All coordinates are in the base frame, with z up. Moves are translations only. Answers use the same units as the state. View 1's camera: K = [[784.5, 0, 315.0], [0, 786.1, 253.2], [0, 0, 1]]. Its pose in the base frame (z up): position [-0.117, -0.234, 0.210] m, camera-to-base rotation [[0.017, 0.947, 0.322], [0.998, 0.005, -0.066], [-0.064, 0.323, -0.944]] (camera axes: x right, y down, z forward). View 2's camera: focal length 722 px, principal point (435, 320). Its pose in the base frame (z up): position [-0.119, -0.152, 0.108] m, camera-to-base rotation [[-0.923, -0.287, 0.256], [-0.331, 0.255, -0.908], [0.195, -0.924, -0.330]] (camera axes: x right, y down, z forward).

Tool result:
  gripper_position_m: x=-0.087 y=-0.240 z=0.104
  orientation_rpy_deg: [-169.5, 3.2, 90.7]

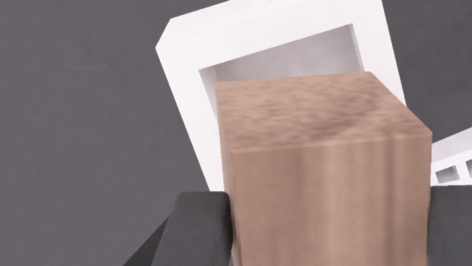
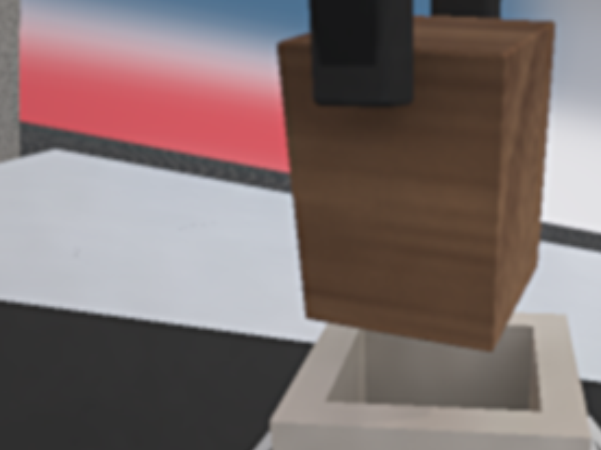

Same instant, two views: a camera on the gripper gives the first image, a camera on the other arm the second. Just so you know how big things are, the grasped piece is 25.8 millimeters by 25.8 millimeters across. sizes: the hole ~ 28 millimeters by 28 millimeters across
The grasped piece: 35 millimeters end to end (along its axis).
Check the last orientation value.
[-169.5, 3.2, 90.7]
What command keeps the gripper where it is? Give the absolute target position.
x=-0.087 y=-0.240 z=0.104
